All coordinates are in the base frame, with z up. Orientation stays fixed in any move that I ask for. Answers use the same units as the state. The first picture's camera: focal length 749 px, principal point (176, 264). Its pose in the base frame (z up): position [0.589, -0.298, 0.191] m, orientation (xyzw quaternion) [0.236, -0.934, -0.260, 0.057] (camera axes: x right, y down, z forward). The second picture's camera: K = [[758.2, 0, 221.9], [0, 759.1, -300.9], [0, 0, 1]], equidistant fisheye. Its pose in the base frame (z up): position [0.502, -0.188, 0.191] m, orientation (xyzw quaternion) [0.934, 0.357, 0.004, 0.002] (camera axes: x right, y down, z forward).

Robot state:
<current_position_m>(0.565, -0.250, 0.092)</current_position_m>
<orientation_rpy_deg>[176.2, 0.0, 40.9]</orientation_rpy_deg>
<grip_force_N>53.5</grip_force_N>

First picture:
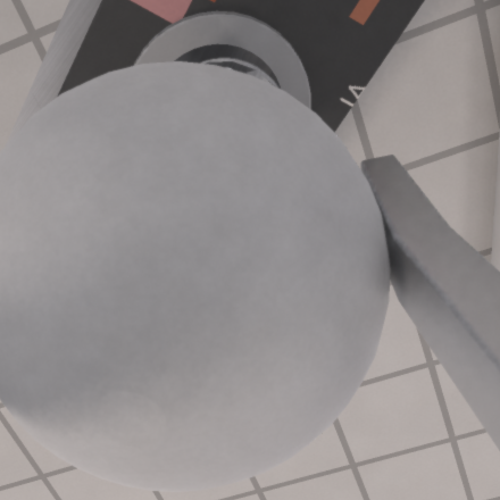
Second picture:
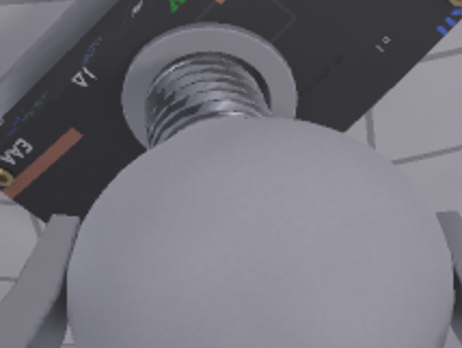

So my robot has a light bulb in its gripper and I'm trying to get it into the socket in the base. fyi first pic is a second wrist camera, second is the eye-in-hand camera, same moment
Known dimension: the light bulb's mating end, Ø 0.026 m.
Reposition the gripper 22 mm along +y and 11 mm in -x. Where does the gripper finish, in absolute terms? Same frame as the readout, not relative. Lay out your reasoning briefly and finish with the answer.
Now at (0.565, -0.250, 0.092)
Move by (-0.011, 0.022, 0.000)
x: 0.565 - 0.011 = 0.554
y: -0.250 + 0.022 = -0.228
z: 0.092 + 0.000 = 0.092
Answer: (0.554, -0.228, 0.092)
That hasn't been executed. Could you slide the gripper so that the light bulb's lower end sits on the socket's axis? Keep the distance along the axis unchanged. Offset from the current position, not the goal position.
(0.002, 0.000, 0.000)
